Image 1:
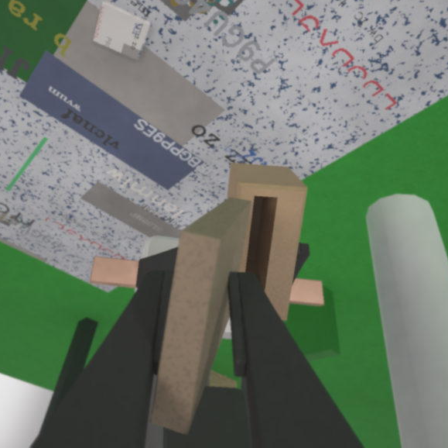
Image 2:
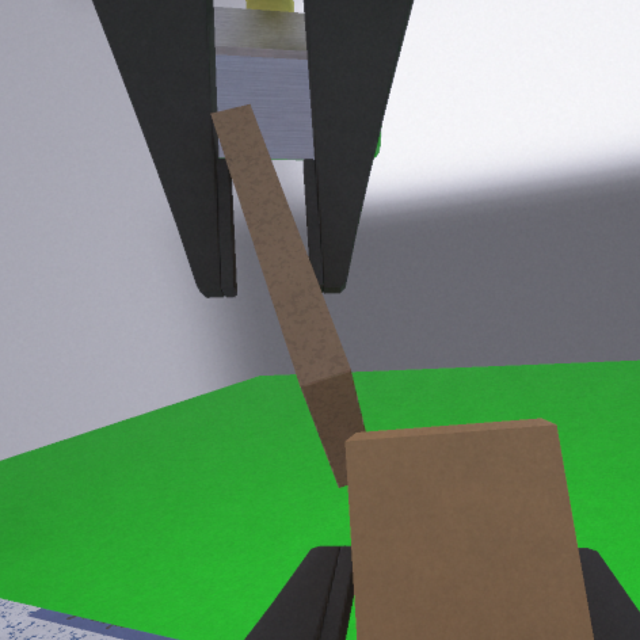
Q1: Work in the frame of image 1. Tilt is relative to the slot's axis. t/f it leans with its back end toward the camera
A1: true
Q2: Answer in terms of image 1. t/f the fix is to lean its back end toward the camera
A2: false
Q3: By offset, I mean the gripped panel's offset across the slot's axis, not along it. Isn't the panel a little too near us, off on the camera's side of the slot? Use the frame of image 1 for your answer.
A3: Yes
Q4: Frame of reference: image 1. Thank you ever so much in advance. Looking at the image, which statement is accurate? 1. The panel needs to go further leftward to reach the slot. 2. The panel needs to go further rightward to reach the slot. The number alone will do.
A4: 2
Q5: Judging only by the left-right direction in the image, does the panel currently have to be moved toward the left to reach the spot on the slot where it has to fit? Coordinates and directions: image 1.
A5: No
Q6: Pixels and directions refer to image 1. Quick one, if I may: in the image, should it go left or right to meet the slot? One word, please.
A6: right
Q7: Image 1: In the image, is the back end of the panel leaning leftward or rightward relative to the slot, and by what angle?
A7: Leftward, 9.2°
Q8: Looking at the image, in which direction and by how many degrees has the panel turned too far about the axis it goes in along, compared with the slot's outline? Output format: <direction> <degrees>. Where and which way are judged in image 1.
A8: clockwise 3.5
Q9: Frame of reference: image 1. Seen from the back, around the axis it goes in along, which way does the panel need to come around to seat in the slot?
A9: Counterclockwise
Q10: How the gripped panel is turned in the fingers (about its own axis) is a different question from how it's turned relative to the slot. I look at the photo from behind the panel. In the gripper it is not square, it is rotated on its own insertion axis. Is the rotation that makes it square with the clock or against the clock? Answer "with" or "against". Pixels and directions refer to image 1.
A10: against
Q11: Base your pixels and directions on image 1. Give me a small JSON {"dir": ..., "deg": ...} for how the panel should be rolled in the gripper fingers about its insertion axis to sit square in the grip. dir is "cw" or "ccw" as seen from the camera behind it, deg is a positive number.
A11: {"dir": "ccw", "deg": 8.6}
